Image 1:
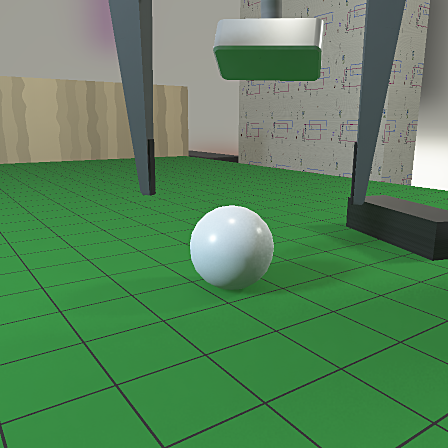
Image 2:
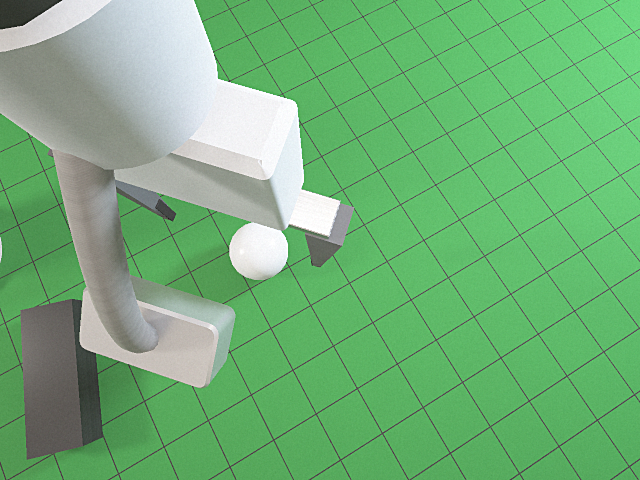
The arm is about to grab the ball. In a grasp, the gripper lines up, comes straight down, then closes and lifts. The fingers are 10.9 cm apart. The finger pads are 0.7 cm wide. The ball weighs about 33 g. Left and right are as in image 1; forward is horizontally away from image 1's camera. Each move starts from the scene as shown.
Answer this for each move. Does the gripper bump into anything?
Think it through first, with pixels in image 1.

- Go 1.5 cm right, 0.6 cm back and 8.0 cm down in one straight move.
Path of the gripper's tip: [247, 198] to [271, 338]
Height above the table: 5.2 cm to -2.8 cm
After 5.3 cm, a finger hits the table at [364, 298].
Answer: Yes

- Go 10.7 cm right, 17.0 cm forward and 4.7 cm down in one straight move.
Path of the gripper's tip: [247, 198] to [349, 217]
Height above the table: 5.2 cm to 0.5 cm
After 11.8 cm, a finger hits the plastic block at [401, 212].
Answer: Yes

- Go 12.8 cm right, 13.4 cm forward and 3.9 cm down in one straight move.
Path of the gripper's tip: [247, 198] to [385, 218]
Height above the table: 5.2 cm to 1.2 cm
After 11.8 cm, a finger hits the plastic block at [425, 215].
Answer: Yes
